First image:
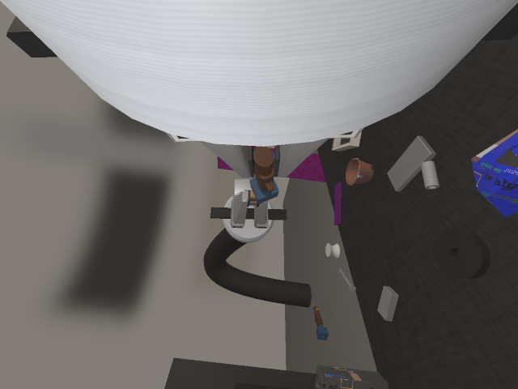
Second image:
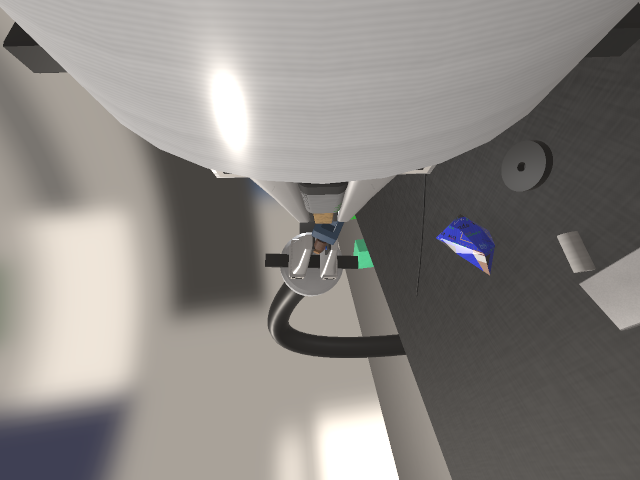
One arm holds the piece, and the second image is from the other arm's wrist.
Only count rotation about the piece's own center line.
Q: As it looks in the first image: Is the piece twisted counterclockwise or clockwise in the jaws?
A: Counterclockwise
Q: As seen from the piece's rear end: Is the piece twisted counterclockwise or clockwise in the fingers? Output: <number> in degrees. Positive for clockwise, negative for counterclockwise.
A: -23
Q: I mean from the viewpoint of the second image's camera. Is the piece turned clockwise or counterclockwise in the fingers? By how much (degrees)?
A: Clockwise, 23°
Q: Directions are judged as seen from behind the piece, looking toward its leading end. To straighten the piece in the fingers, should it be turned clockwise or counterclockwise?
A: Clockwise
